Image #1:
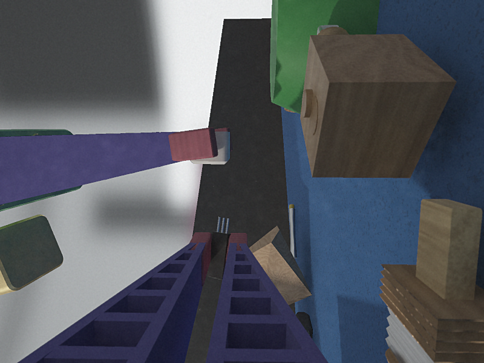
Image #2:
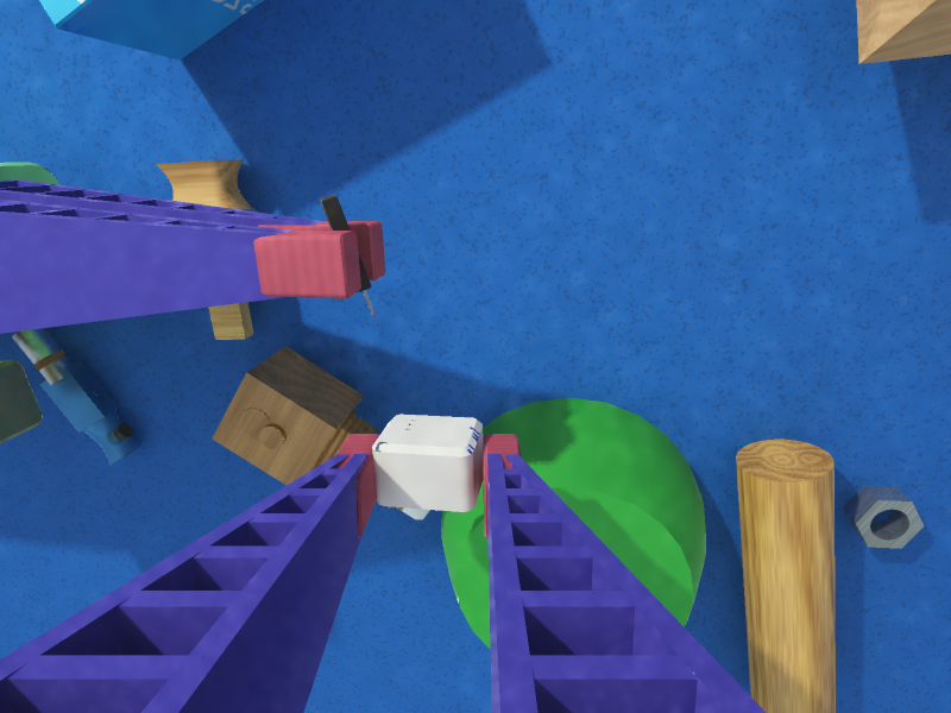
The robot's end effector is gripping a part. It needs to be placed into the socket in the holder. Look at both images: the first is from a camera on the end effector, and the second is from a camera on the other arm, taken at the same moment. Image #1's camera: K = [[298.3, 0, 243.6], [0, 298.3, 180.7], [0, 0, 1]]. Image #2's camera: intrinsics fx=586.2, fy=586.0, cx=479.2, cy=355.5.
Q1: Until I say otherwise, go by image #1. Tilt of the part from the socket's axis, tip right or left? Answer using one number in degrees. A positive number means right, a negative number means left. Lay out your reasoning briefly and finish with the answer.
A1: Tip at (223, 217)
20 mm back along its center line: (218, 258)
If it were straight, that would be at (223, 255)
The difference has a component of 5.2 px left
At about 2.01 px/mm, that's 5.2 / 2.01 = 2.6 mm
Its rear end leans asin(2.6 / 20) = 7° that way, so its tip points right
Final answer: 7
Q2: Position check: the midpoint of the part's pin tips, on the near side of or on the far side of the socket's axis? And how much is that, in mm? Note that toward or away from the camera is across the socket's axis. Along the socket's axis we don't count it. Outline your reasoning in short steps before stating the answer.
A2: Image #1: tip at (223, 217), socket at (215, 163)
Image #2: tip at (373, 315), socket at (411, 424)
Let g be the gap along the axis, d the offset away from image #1's camera, and s the offset to the right in image #1
s ≈ 4.5 mm
In image #1 it looks 27.1 mm out along the axis: 1.0 g - 0.09 d = 27.1
In image #2 it looks -7.3 mm across the axis (right is positive): 0.93 d + 0.38 s = -7.3
Solving: g = 26.2 mm, d = -9.7 mm
Final answer: 9.7 mm to the near side
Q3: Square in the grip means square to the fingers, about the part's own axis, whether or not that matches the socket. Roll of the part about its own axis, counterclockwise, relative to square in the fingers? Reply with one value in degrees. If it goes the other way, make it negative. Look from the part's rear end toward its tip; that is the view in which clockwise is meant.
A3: 27
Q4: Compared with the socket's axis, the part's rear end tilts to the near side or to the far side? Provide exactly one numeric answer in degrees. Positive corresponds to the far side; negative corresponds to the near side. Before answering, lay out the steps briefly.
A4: Tip at (223, 217)
20 mm back along its center line: (218, 258)
If it were straight, that would be at (223, 255)
The difference has a component of 3.8 px to the near side
At about 0.81 px/mm, that's 3.8 / 0.81 = 4.7 mm
Its rear end leans asin(4.7 / 20) = 14° that way, so its tip points to the far side
Final answer: -14
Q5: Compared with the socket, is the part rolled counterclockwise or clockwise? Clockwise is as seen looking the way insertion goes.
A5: Counterclockwise
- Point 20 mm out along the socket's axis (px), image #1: (215, 201)
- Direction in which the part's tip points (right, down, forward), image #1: [0.12, -0.99, 0.10]
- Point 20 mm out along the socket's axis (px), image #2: (406, 347)
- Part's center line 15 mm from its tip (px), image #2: (350, 257)
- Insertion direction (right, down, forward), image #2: [0.02, 0.94, 0.33]
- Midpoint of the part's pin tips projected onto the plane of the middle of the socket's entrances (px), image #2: (381, 413)
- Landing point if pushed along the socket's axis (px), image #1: (224, 165)
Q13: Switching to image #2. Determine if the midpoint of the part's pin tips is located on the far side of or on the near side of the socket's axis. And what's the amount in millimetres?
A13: 8.1 mm to the far side
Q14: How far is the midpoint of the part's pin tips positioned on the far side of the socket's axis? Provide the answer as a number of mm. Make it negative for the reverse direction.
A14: 8.1
